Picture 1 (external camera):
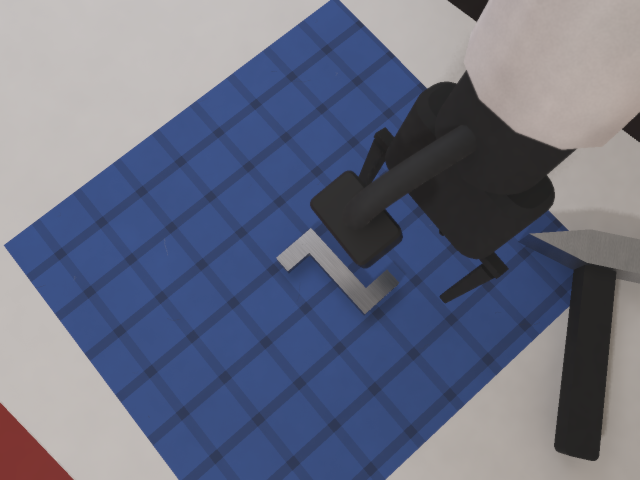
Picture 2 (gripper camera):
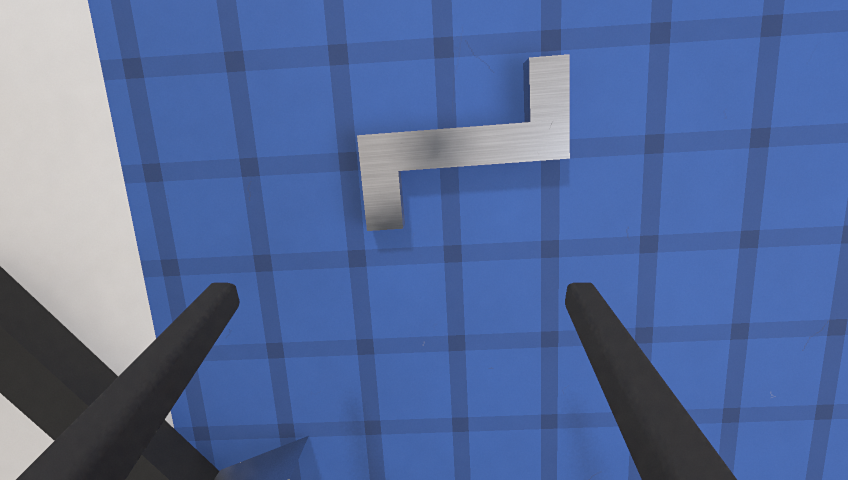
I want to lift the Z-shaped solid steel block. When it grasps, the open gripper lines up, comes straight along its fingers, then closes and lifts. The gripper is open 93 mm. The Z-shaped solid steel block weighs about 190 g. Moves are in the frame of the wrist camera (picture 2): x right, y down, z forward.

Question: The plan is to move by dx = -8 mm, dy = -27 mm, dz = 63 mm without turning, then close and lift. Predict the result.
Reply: It's held firmly, and lifts cleanly.

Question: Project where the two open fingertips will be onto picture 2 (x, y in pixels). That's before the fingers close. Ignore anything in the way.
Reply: (282, 213) and (498, 212)

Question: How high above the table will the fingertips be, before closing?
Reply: 6 mm
